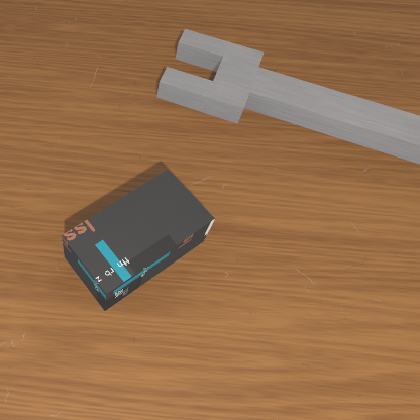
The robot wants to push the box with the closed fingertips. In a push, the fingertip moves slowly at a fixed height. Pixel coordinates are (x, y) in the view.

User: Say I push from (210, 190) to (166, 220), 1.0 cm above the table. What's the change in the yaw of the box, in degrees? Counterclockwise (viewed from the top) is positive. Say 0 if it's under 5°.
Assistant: 0
